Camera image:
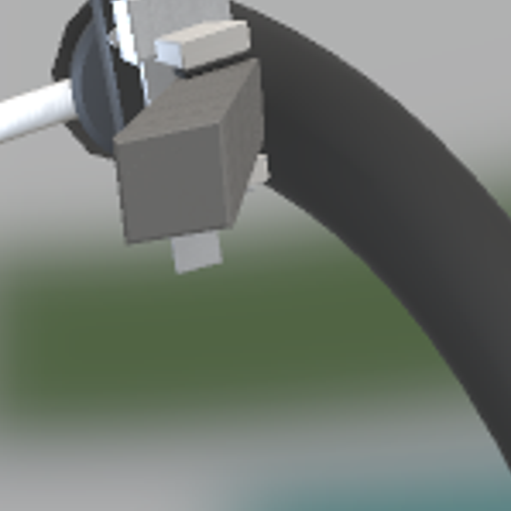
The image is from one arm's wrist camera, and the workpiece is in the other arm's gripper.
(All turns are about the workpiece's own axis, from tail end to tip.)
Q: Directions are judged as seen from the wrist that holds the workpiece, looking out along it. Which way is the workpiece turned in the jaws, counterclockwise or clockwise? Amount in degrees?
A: Counterclockwise, 3.9 deg

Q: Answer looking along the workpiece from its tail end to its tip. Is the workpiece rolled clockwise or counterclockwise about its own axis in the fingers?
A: Counterclockwise

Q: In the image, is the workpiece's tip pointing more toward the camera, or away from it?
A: Toward
